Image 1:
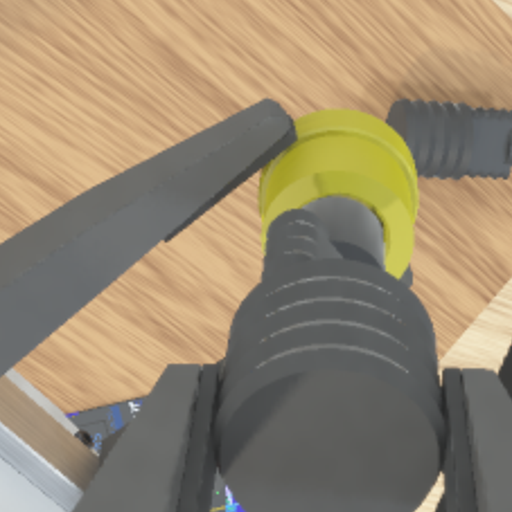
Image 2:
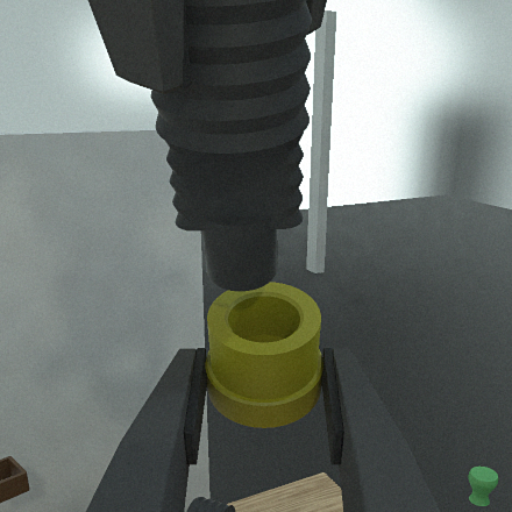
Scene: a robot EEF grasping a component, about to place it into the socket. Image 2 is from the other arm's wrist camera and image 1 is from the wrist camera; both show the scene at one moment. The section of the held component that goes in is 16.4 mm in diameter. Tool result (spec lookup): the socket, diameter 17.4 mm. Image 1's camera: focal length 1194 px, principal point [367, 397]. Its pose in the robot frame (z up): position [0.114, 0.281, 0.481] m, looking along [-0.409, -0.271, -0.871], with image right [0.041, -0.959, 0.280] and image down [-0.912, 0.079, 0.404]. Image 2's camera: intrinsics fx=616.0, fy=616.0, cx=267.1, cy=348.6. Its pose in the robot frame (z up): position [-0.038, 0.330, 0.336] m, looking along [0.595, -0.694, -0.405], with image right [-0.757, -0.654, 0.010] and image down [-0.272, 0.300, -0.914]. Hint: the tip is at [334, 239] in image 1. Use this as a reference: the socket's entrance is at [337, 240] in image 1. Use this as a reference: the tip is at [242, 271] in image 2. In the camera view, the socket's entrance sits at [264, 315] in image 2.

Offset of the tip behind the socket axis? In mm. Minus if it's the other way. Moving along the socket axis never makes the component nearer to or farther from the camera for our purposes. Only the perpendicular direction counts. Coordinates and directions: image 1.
-6.1
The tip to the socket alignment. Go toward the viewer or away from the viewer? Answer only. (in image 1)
away
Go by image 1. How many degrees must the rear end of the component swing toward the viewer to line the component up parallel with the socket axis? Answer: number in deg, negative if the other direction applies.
-2
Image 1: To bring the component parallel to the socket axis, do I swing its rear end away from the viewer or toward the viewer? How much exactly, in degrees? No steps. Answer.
2 degrees away
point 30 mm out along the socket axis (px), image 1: [335, 332]
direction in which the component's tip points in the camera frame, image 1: [-0.01, -0.56, 0.83]
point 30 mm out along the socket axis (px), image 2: [263, 204]
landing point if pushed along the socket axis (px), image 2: [243, 306]
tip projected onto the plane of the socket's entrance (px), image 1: [335, 210]
